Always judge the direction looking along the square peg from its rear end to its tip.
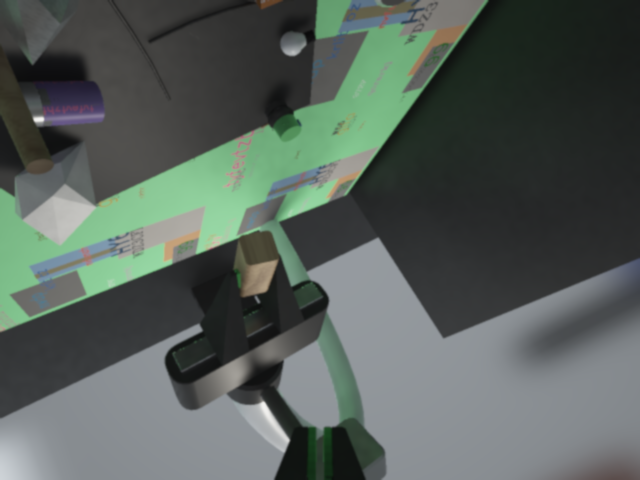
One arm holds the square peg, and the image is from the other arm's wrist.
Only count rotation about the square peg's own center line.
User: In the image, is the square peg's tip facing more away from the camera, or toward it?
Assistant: Toward
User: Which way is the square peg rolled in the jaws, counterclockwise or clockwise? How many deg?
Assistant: Counterclockwise, 13.2 degrees
